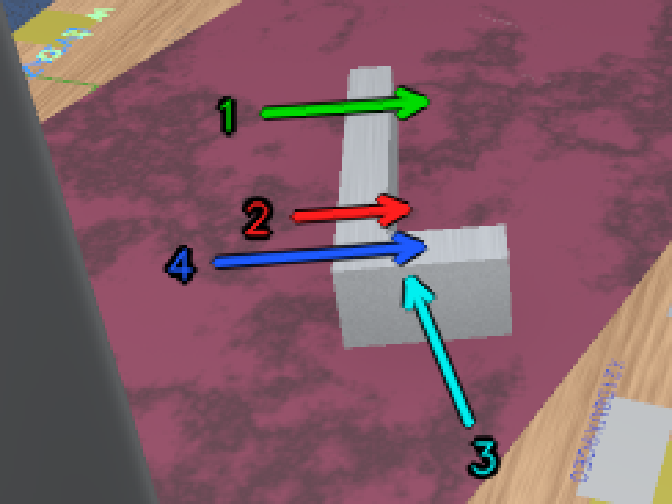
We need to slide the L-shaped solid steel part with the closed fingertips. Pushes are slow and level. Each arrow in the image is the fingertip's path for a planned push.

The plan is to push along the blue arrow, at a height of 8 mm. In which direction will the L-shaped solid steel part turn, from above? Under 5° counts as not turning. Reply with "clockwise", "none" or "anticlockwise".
anticlockwise

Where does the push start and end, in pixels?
From (217, 262) to (419, 246)
